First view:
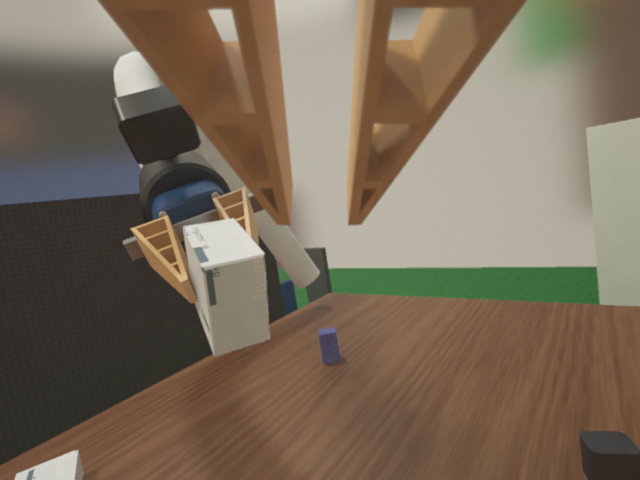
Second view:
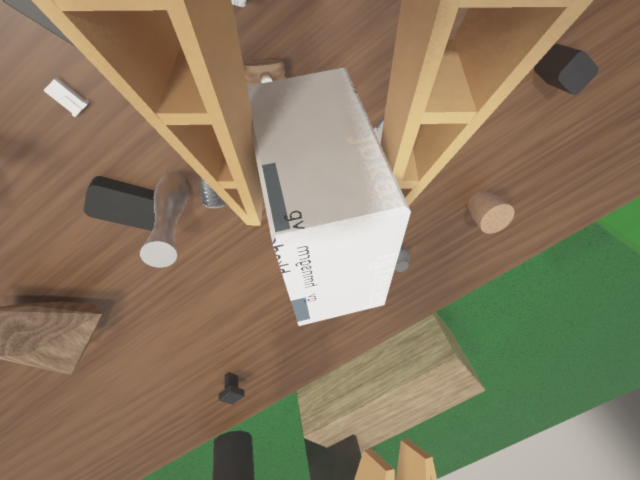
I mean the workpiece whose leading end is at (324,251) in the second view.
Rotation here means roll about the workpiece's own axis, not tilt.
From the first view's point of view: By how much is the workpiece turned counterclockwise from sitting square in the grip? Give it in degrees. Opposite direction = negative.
-14

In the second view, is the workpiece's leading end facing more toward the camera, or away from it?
away

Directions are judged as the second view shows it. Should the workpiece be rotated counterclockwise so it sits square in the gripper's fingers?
no

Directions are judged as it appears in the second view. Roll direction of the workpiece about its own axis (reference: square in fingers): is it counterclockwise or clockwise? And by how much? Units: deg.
14° counterclockwise
